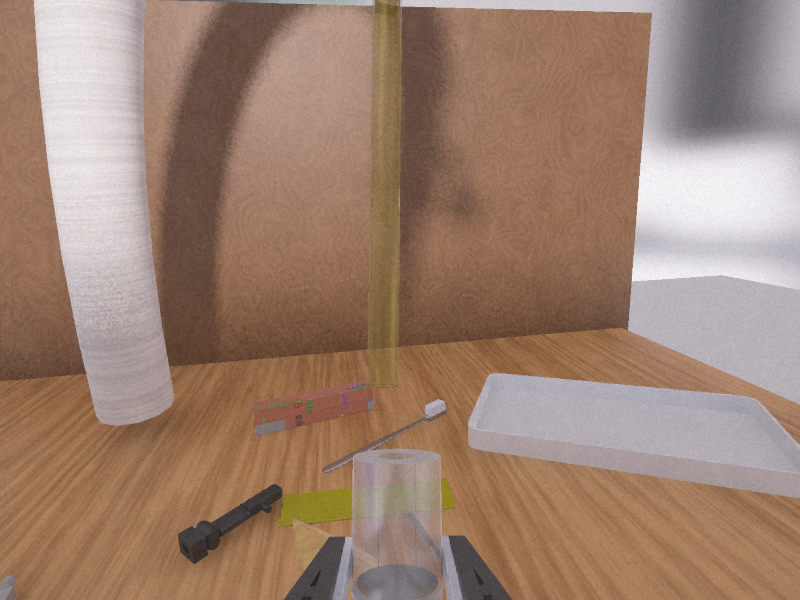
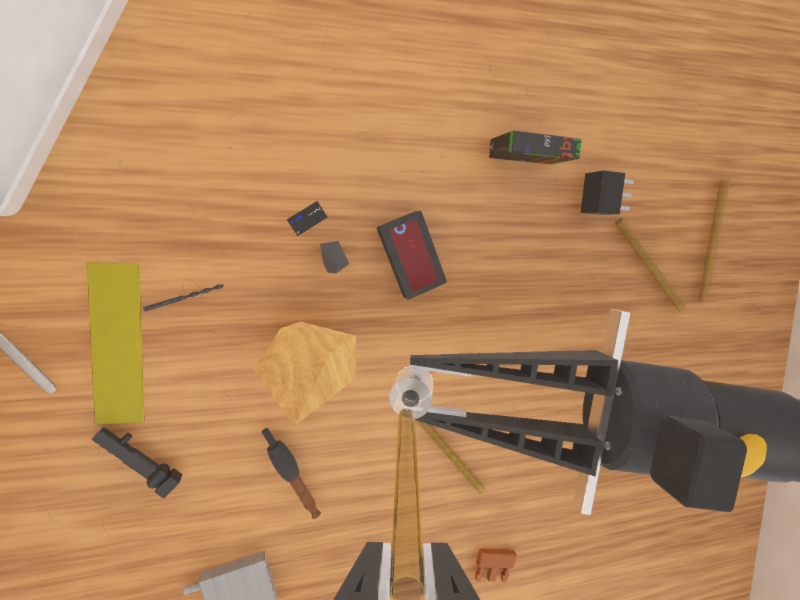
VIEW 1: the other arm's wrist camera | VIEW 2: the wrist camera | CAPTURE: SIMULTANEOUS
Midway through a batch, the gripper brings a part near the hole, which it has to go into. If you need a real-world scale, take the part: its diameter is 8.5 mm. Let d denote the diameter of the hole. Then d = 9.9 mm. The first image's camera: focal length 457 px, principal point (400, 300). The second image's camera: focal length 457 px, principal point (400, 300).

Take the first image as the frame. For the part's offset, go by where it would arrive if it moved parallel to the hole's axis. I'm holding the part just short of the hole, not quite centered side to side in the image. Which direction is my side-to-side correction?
Rightward.

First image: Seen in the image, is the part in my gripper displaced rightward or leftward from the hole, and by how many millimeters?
Leftward, 3.7 mm

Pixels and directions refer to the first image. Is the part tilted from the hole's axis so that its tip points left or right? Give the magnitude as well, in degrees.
Left, 1°

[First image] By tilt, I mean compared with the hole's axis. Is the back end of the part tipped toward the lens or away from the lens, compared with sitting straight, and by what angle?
Toward the lens, 5°
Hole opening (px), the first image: (396, 455)
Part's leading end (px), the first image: (382, 385)
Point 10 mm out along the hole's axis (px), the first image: (396, 417)
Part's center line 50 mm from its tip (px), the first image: (384, 206)
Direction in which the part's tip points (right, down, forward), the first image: [-0.01, 1.00, -0.07]
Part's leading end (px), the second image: (406, 416)
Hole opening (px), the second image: (410, 398)
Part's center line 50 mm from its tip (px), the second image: (406, 456)
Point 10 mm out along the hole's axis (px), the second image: (408, 404)
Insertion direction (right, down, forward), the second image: [0.10, -0.08, 0.99]
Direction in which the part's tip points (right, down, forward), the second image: [0.01, -0.08, 1.00]
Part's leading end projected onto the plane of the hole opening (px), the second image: (409, 405)
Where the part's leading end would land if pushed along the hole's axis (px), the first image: (382, 456)

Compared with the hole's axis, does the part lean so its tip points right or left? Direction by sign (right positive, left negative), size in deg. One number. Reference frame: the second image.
-5

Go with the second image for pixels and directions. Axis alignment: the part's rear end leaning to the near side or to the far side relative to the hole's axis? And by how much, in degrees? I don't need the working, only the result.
Near side, 1°

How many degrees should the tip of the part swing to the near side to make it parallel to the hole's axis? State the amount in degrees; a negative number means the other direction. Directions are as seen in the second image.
1
